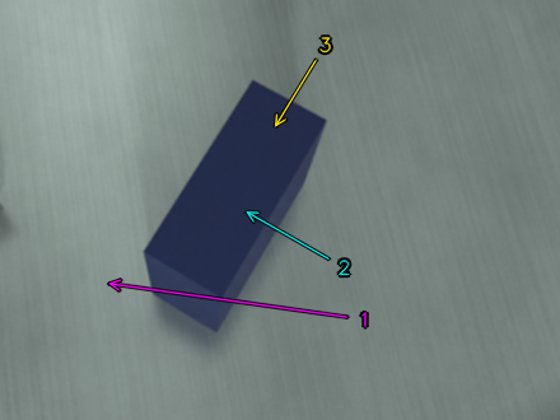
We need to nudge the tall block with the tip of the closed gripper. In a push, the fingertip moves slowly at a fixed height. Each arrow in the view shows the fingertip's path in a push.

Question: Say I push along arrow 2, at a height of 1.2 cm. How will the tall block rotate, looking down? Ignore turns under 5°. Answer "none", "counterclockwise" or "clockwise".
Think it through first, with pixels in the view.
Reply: The push goes from (328, 258) to (247, 212).
In the view, it goes mostly left.
The center of mass is at (233, 212). Projected to the push's height, it's at (231, 228).
The push's line passes above the center of mass.
Pushing left, above the center of mass, turns it counterclockwise.
Answer: counterclockwise
